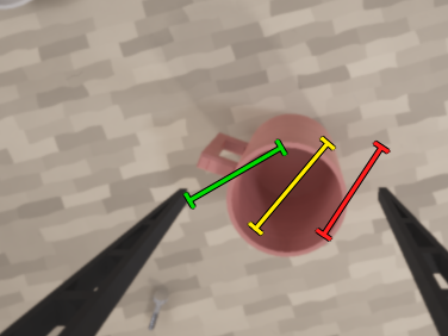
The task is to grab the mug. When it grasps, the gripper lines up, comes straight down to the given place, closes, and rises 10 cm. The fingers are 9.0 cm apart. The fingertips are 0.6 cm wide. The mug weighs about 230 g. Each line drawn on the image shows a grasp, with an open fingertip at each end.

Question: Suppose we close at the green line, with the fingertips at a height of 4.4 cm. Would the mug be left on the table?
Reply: No.
